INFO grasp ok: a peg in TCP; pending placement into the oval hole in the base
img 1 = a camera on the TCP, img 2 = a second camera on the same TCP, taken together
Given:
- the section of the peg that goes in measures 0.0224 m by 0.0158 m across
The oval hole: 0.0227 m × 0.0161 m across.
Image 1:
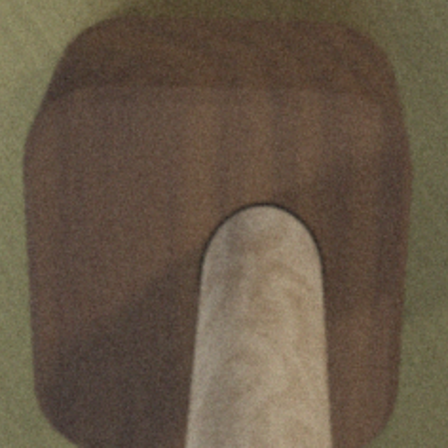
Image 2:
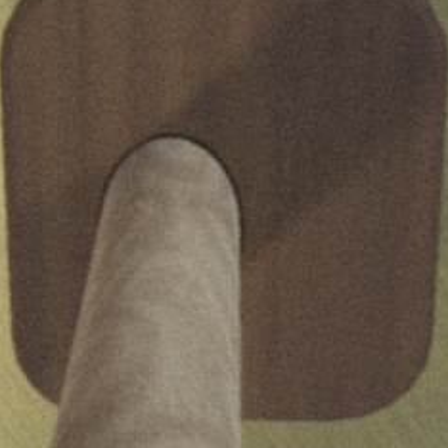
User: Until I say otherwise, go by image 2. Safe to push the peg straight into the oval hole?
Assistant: Yes. It's lined up and straight, so push it straight in.
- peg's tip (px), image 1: (261, 280)
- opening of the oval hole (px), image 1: (261, 279)
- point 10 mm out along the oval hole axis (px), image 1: (260, 324)
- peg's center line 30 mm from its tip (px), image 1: (259, 432)
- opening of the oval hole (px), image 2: (170, 226)
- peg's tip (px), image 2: (170, 227)
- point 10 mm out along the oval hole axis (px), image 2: (166, 269)
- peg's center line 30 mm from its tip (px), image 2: (155, 374)
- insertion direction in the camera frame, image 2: [-0.01, -0.28, 0.96]
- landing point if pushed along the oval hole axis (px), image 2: (170, 226)
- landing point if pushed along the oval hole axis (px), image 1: (261, 279)
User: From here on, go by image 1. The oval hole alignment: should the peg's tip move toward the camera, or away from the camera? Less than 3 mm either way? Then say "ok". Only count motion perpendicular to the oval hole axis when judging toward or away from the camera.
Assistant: ok
